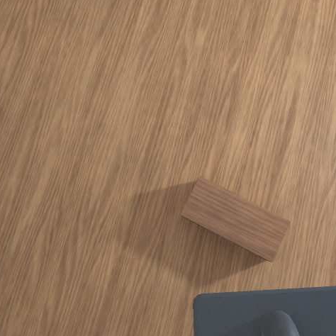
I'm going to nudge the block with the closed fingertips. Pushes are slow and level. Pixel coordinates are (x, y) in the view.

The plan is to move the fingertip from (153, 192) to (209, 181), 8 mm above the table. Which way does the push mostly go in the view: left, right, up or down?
right

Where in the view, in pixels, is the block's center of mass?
(233, 218)

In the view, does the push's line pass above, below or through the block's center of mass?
Above it

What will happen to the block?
It slides, and turns clockwise by about 20° (seen from above).
